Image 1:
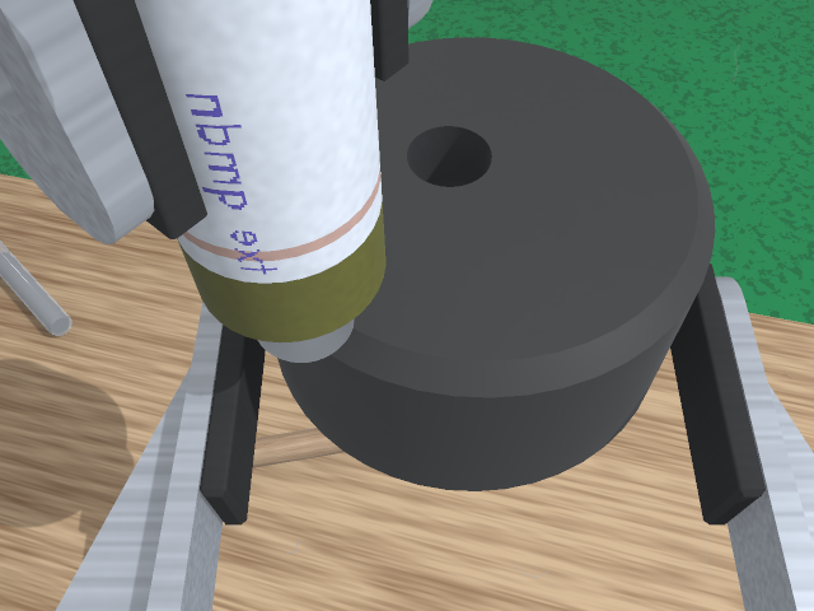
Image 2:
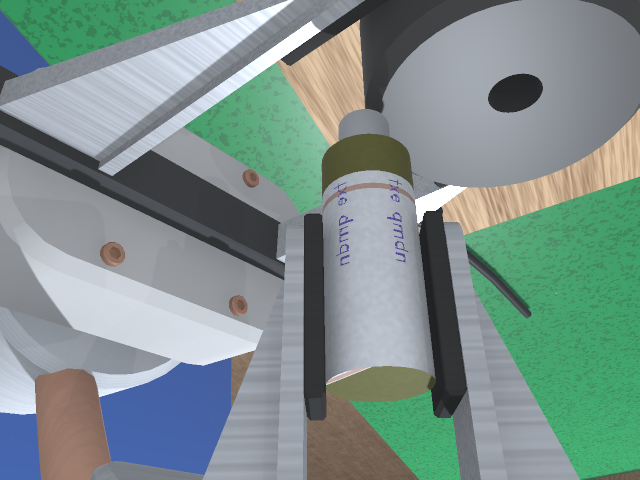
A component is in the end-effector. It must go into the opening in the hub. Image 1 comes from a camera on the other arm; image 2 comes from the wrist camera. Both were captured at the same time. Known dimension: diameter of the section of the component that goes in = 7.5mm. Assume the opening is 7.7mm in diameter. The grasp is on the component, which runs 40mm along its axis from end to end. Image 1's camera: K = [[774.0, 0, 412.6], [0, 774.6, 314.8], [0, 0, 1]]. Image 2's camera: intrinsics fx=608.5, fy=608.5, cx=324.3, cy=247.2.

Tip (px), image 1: [305, 321]
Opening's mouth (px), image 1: [449, 155]
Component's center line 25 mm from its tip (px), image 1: [239, 31]
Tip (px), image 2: [363, 126]
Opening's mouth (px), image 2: [515, 93]
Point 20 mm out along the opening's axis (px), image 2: [543, 207]
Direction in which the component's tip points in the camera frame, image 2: [-0.02, -0.85, 0.52]
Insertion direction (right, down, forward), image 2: [-0.02, -0.85, 0.52]
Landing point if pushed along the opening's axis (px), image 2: [362, 116]
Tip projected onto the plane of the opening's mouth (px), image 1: [308, 335]
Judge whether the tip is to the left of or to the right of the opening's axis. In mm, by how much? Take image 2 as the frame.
Left, 22.2 mm
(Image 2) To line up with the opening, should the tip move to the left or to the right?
Right
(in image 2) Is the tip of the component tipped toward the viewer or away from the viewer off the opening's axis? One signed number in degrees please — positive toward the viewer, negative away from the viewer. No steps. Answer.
0.0
